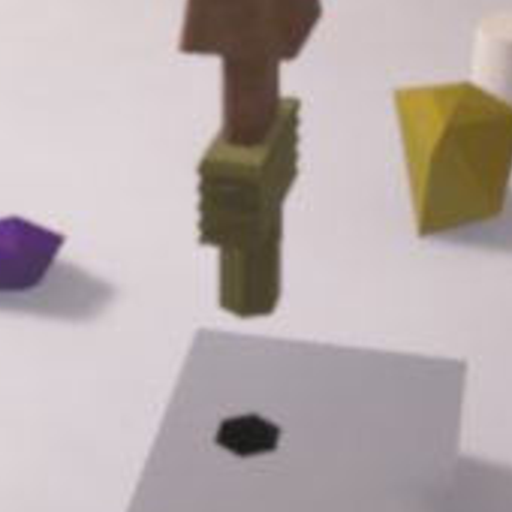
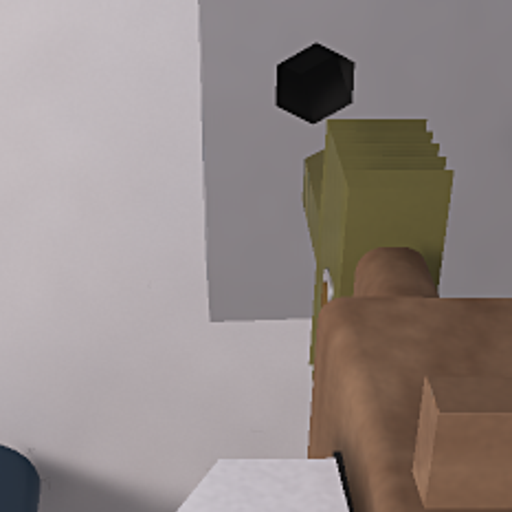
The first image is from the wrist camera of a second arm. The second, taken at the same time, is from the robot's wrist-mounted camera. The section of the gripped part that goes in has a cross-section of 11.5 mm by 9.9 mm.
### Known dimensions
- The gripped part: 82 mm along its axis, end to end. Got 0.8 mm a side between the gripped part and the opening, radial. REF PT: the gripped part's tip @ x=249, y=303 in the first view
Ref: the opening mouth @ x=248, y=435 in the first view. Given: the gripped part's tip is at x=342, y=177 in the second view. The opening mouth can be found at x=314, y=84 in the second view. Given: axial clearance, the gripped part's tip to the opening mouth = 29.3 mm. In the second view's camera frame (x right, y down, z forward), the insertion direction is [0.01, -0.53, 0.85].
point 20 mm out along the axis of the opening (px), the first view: x=248, y=348
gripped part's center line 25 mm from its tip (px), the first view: x=250, y=173
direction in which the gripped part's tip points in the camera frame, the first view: [0.03, 0.88, 0.47]
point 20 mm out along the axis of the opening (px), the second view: x=332, y=146
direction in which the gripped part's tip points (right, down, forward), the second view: [0.02, -0.47, 0.88]
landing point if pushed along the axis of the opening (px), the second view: x=315, y=82
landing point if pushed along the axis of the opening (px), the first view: x=248, y=433

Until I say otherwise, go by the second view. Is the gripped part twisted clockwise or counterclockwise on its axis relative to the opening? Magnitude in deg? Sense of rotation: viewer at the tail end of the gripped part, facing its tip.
2.4° clockwise

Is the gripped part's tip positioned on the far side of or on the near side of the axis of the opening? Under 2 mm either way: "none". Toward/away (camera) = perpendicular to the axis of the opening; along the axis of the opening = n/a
none

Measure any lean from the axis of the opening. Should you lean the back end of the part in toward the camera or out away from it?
away

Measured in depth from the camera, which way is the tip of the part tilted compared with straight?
Away from the camera
